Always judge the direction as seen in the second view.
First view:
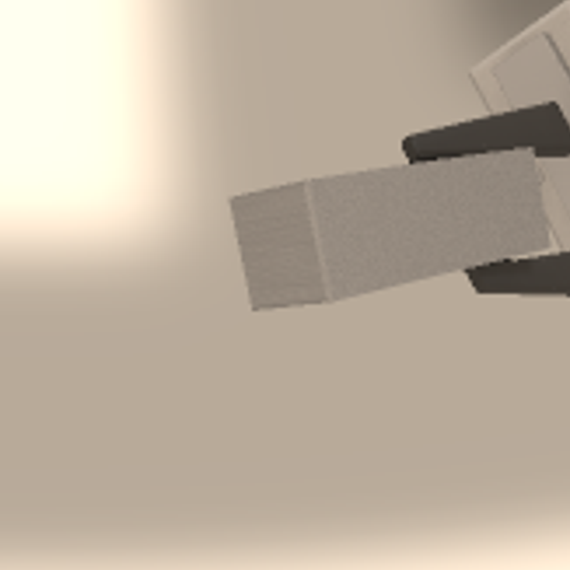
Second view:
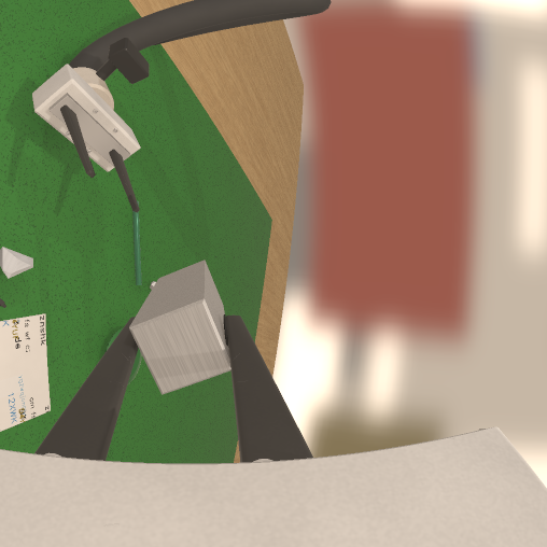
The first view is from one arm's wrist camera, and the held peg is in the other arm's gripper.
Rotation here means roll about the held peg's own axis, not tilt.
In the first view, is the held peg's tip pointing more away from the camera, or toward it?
toward

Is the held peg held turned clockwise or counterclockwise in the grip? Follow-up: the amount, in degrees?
21° counterclockwise
